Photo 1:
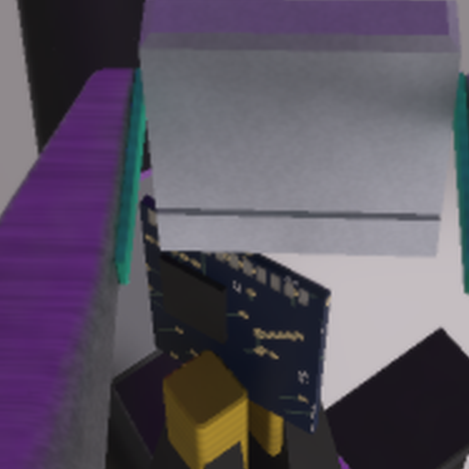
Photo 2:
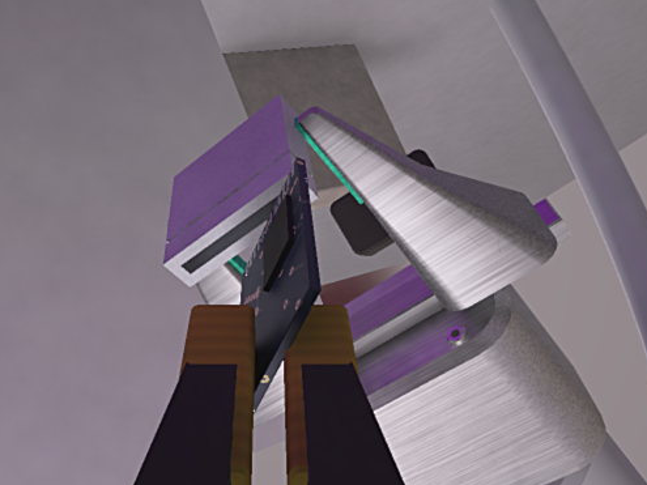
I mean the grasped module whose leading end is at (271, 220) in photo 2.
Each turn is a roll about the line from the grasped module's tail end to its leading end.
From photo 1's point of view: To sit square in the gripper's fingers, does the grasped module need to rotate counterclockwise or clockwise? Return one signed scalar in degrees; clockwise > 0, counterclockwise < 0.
22.3
